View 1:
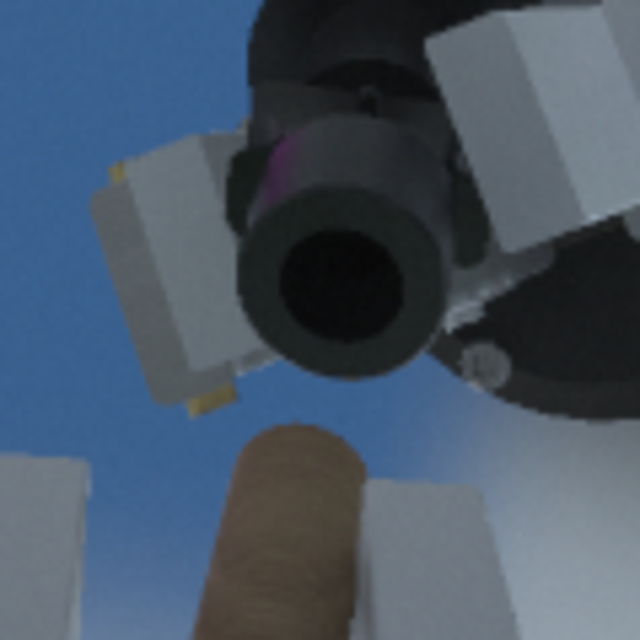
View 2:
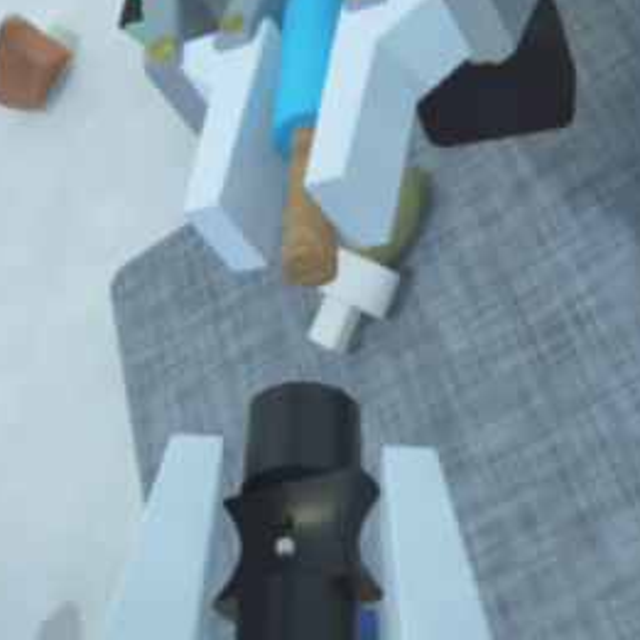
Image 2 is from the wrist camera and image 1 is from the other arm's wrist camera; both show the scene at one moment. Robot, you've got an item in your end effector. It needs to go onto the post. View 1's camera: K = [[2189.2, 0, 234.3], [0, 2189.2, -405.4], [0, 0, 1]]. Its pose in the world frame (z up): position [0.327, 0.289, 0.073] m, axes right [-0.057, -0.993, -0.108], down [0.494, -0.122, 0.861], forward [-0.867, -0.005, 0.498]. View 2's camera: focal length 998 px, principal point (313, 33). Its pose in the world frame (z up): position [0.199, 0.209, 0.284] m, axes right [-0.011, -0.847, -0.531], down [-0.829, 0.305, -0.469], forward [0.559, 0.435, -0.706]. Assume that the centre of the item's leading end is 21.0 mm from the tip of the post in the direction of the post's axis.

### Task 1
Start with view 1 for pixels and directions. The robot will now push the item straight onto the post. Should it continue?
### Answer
Yes. It's lined up and straight, so push it straight on.
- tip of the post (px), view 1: (301, 486)
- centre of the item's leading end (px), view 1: (341, 286)
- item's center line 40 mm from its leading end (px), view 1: (391, 31)
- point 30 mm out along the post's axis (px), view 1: (355, 217)
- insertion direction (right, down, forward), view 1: [-0.15, 0.21, -0.97]
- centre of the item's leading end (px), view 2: (304, 412)
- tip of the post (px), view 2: (310, 270)
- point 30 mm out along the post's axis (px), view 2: (301, 486)
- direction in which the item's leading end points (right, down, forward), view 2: [0.03, -0.62, 0.79]
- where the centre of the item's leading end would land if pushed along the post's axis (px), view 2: (310, 270)
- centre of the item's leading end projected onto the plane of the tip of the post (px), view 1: (301, 486)
